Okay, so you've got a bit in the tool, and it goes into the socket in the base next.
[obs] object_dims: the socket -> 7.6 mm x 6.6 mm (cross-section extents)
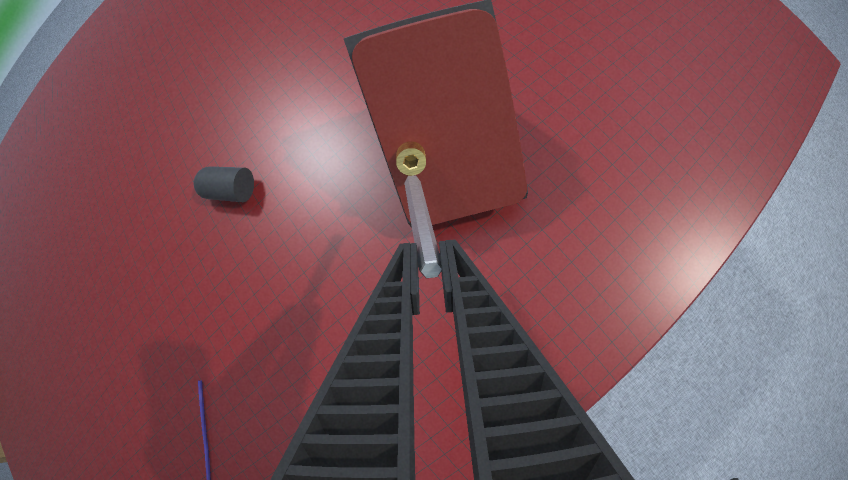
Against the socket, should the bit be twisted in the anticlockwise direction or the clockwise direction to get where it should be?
anticlockwise
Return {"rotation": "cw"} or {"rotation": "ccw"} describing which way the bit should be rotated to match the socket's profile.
{"rotation": "ccw"}
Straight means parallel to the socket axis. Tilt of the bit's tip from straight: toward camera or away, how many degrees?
Away, 4°
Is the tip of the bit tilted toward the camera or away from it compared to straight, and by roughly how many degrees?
Away from the camera, 4°
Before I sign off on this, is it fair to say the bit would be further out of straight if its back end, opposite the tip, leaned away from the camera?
No
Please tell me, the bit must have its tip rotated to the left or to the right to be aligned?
To the right.
